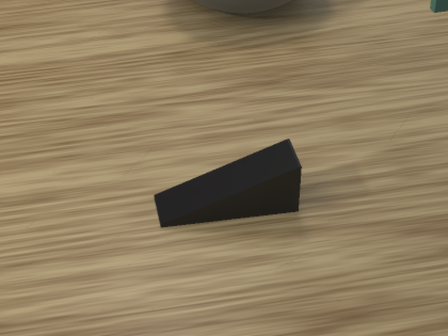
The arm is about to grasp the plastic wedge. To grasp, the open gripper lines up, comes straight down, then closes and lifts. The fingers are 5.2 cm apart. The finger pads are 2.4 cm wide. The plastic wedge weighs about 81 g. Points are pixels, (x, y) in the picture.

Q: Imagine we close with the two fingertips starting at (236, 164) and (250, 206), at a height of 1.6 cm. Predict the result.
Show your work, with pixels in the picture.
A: Way in: clear.
The fingers overlap it by 1.7 cm from their tips.
Width at the pads: 3.6 cm
Once gripped, the pads press on it head-on.
Weight: about 81 g
Center of mass: (245, 187), 0.1 cm horizontally from the middle of where it's gripped
The pads can hold that.
Answer: It's held firmly, and lifts cleanly.
